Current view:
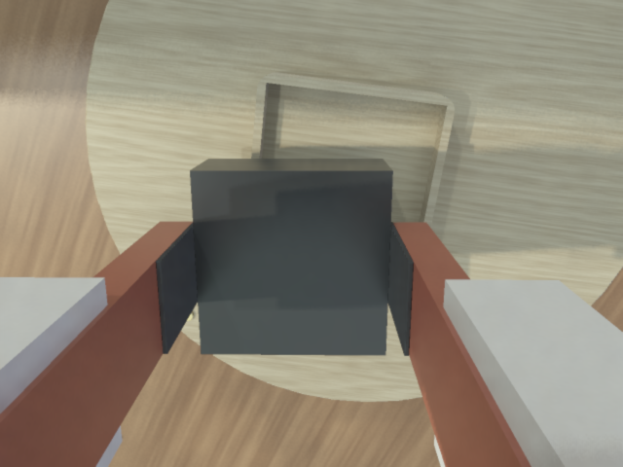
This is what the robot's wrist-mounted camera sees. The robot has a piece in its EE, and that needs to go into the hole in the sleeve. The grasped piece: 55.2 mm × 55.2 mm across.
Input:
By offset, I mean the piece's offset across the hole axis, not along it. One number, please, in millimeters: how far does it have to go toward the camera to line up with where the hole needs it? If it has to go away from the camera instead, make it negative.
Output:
+20.4 mm
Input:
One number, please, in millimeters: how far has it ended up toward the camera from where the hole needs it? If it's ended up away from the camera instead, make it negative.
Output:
-20.4 mm
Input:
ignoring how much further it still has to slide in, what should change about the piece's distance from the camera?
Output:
make it closer
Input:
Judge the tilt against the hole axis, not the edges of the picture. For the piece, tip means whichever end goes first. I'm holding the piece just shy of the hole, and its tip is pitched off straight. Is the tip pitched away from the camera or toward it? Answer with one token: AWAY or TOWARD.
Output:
AWAY
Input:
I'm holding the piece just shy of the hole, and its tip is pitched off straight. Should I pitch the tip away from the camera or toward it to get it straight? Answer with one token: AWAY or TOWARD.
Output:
TOWARD
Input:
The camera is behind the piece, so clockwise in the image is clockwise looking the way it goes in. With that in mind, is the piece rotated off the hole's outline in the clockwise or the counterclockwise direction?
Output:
It's rotated off in the counterclockwise direction.
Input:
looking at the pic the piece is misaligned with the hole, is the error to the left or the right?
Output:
to the left
